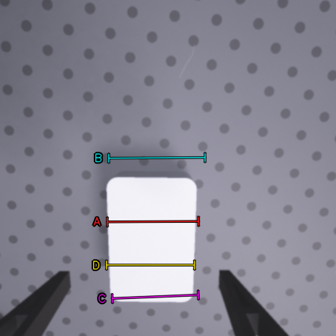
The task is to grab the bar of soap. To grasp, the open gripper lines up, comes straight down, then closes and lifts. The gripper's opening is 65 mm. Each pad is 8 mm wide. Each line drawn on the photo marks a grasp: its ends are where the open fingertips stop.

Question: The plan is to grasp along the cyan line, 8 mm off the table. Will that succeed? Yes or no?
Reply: No
